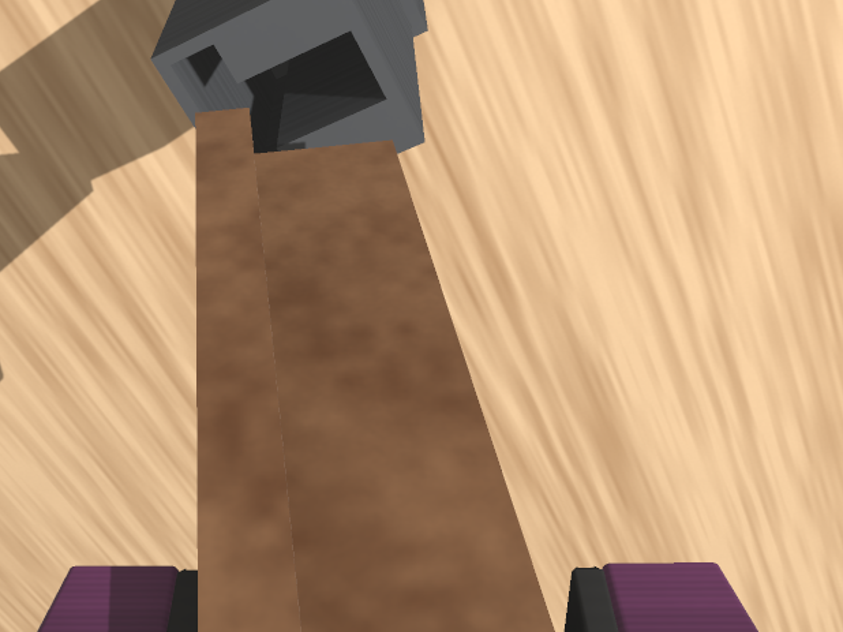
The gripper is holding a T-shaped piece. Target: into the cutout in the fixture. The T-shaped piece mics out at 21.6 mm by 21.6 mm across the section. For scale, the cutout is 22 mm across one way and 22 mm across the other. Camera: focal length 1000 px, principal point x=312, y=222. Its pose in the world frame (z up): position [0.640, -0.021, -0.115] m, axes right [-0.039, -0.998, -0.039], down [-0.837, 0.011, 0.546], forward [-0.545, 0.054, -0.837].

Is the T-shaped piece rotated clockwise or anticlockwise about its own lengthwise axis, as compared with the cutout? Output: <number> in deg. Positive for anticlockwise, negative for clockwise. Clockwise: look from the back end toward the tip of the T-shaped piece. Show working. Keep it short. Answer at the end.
Across its tip, its midline runs from x=213, y=191 to x=385, y=173
Matched to the cutout, that would run from x=224, y=219 to x=377, y=144
So it's rolled about 24° clockwise
=> -24
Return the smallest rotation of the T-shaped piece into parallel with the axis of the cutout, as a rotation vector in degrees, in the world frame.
[-8, 2, 0]
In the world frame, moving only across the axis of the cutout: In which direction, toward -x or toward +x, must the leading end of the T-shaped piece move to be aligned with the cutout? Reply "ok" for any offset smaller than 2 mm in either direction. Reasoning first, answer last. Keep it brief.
Move to the right ≈ -2.2 mm, along [-0.15, -0.99, 0.00]
Move away from the viewer ≈ -3.4 mm, along [-0.99, 0.15, 0.00]
x: -2.2 × -0.15 + -3.4 × -0.99 = 3.7 mm
=> +x
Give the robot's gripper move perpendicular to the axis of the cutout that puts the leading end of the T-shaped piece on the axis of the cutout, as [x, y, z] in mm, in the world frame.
[3.7, 1.7, 0.0]
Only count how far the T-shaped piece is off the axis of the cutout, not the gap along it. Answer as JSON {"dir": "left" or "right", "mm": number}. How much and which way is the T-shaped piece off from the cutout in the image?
{"dir": "right", "mm": 2.2}
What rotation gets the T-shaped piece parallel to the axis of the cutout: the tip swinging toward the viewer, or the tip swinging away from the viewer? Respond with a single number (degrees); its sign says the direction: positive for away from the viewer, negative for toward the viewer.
0
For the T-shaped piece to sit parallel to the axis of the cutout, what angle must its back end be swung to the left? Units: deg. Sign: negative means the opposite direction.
8
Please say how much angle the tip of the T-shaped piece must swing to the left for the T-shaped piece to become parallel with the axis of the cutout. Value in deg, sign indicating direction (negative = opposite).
-8
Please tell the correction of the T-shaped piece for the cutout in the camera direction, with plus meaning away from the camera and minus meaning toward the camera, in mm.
-3.4 mm
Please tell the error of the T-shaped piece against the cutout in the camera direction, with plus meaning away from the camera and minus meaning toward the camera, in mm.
+3.4 mm
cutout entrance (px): x=290, y=101
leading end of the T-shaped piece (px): x=299, y=182
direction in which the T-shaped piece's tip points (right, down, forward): [-0.10, -0.56, 0.82]
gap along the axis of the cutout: 13.7 mm
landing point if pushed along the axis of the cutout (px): x=305, y=127
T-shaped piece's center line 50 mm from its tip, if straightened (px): x=266, y=527
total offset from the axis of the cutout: 4.1 mm
